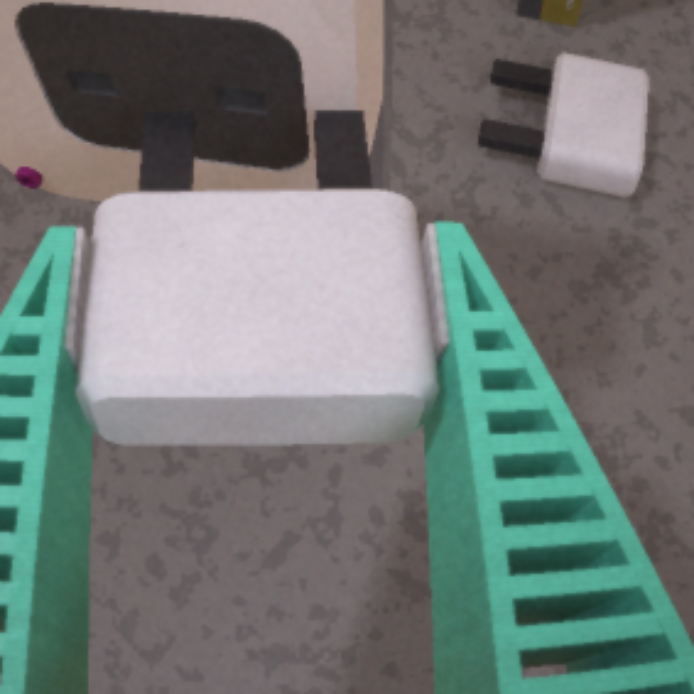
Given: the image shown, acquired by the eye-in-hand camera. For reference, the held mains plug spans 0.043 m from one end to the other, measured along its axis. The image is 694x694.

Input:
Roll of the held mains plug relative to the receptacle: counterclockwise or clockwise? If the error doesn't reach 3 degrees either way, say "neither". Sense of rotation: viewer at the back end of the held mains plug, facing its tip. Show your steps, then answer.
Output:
Across its tip, its midline runs from (147, 120) to (361, 118)
Matched to the receptacle, that would run from (148, 126) to (362, 111)
So it's rolled about 5° clockwise
=> Clockwise
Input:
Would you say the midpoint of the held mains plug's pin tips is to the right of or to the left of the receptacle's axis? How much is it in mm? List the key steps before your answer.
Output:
Tip at (254, 118), receptacle at (164, 91)
Gap along the axis ≈ 3.7 mm
Pushed straight in, it lands at (261, 97)
Its miss has a component of 93.5 px right
Scale that way ≈ 7.35 px/mm
Offset = 93.5 / 7.35 = 12.7 mm
=> 12.7 mm right
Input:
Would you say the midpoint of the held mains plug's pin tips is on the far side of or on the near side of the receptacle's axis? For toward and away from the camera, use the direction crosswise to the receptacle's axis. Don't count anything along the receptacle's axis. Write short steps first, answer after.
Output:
Tip at (254, 118), receptacle at (164, 91)
Gap along the axis ≈ 3.7 mm
Pushed straight in, it lands at (261, 97)
Its miss has a component of 26.8 px to the near side
Scale that way ≈ 4.36 px/mm
Offset = 26.8 / 4.36 = 6.1 mm
=> Near side
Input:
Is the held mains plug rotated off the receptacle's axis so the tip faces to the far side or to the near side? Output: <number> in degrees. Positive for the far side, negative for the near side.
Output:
10
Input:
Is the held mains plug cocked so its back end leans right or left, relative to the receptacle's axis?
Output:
Right
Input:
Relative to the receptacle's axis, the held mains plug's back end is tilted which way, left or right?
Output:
Right
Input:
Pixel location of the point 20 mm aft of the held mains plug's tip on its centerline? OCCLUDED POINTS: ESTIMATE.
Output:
(255, 241)
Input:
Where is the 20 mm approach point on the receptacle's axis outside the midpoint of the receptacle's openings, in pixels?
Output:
(118, 211)
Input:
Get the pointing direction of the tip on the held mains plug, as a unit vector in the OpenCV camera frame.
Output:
[-0.02, -0.82, 0.57]
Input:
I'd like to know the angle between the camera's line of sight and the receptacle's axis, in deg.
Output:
54
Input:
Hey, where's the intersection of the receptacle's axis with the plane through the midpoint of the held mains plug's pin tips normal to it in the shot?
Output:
(156, 112)
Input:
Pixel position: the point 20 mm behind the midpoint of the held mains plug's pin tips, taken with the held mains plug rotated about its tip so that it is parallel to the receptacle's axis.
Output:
(214, 247)
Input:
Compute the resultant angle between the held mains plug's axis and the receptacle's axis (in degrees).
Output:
16
